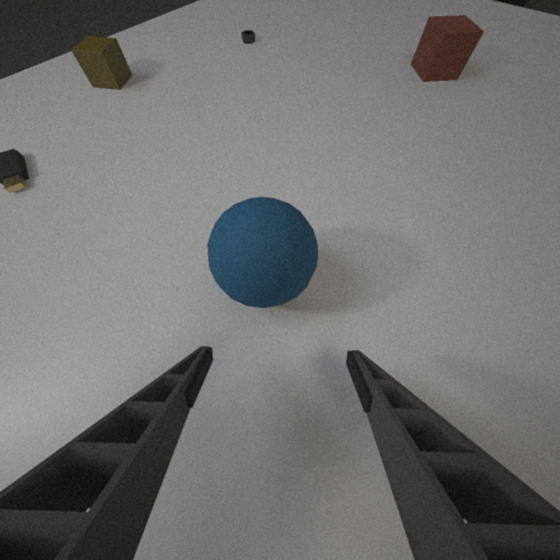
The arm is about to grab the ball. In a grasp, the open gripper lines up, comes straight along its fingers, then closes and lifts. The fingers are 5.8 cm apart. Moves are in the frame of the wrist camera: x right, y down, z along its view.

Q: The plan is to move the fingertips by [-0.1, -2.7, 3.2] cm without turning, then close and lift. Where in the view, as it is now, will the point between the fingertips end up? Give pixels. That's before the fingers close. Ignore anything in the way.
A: [277, 290]

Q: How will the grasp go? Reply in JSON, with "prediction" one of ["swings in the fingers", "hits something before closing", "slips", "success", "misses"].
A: {"prediction": "hits something before closing"}

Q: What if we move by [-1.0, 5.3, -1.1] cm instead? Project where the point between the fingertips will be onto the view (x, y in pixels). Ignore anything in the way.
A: [253, 498]

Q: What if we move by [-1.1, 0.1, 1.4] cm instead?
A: [257, 348]
